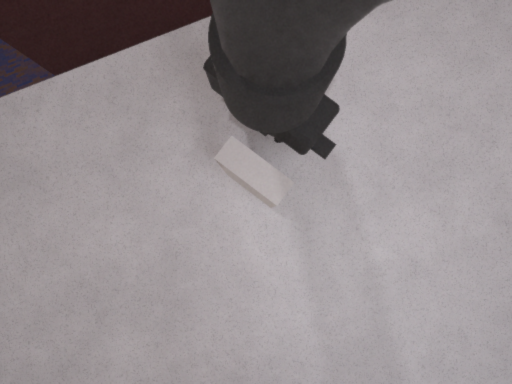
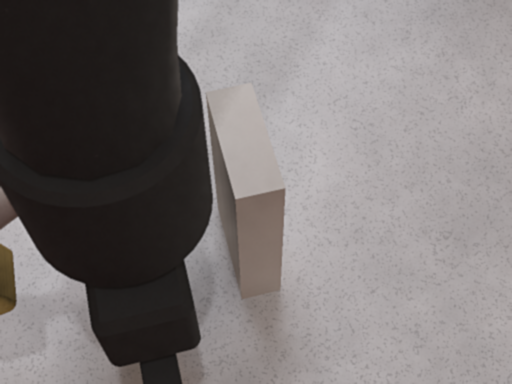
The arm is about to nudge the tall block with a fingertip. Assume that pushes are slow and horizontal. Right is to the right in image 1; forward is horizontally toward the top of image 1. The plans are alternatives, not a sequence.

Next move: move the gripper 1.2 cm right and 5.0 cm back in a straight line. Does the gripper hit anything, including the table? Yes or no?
Yes

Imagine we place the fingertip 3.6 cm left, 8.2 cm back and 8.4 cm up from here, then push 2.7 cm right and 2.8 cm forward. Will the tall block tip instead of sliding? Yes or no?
Yes

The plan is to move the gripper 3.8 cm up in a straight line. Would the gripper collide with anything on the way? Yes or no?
No

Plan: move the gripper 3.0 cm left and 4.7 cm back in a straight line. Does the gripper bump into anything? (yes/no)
yes
